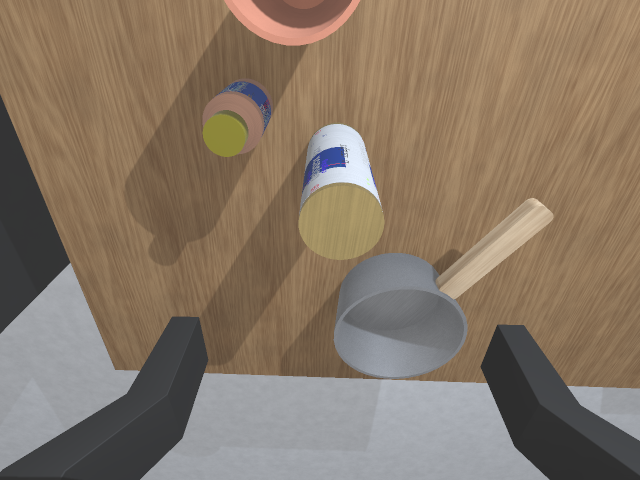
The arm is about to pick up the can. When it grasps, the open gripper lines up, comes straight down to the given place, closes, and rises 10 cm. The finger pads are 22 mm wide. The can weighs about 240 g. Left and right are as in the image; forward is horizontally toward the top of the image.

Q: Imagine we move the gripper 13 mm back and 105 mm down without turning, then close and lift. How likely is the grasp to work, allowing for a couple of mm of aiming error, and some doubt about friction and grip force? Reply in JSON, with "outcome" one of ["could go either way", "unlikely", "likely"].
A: {"outcome": "could go either way"}

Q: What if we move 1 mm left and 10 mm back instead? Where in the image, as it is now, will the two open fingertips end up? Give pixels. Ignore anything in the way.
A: (205, 357) and (478, 364)

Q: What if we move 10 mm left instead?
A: (175, 339) and (459, 346)

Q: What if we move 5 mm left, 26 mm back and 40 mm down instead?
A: (226, 312) and (433, 317)

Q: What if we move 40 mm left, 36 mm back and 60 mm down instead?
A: (173, 298) and (357, 303)

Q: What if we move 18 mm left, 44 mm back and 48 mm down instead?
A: (209, 325) and (398, 330)

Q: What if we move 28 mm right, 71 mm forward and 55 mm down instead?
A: (286, 94) and (555, 100)

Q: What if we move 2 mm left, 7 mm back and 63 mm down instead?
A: (237, 252) and (435, 257)

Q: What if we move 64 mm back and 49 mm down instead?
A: (248, 351) and (427, 356)
